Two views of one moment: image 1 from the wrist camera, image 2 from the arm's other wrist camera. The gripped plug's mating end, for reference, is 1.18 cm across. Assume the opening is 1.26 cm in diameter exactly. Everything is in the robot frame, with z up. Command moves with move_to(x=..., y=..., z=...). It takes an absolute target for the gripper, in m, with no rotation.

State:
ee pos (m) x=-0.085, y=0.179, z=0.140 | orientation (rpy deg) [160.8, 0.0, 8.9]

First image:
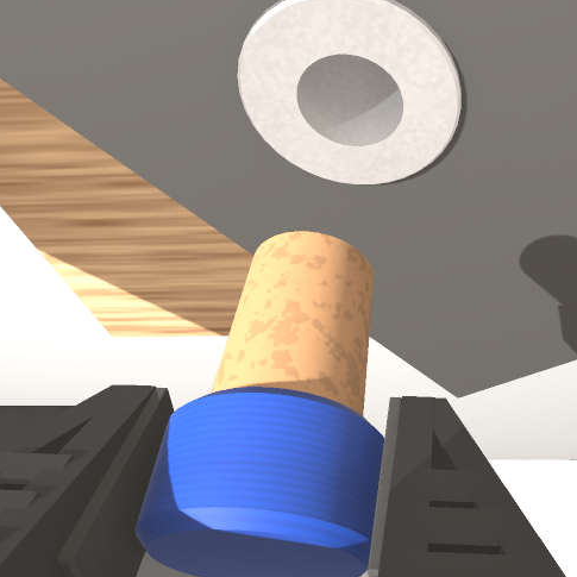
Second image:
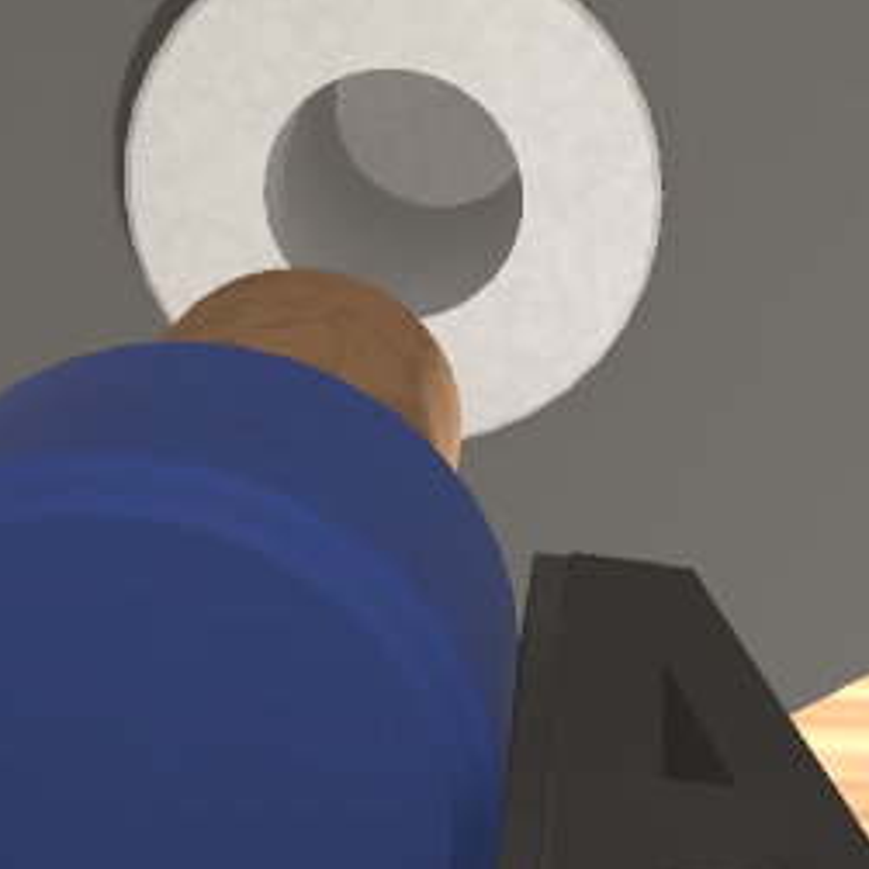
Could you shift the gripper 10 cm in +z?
move_to(x=-0.085, y=0.179, z=0.240)
